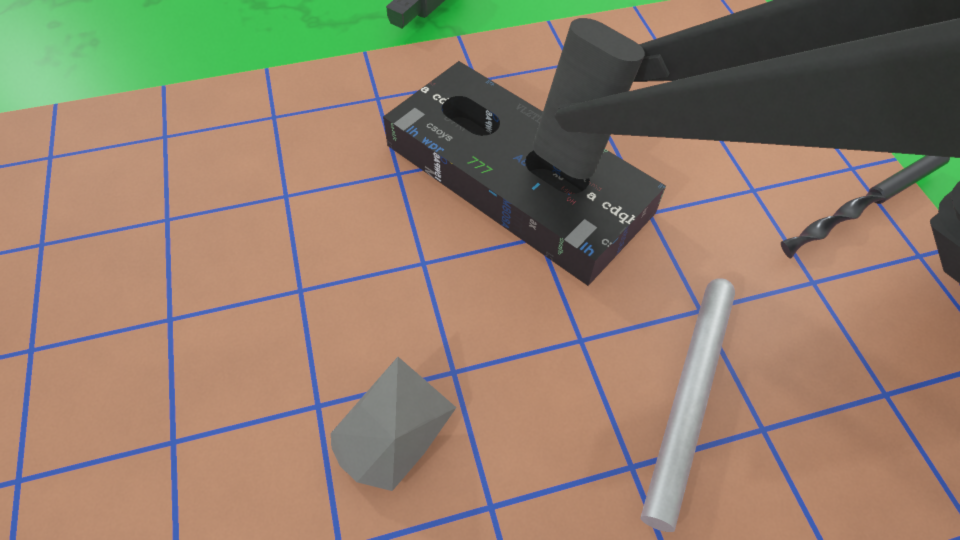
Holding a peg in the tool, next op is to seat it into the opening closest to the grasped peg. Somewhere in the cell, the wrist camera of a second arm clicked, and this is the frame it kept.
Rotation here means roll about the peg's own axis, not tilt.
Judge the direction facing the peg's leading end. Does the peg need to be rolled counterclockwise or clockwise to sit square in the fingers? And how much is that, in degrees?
clockwise, 8°
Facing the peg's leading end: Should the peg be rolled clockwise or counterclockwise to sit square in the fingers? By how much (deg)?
clockwise, 8°
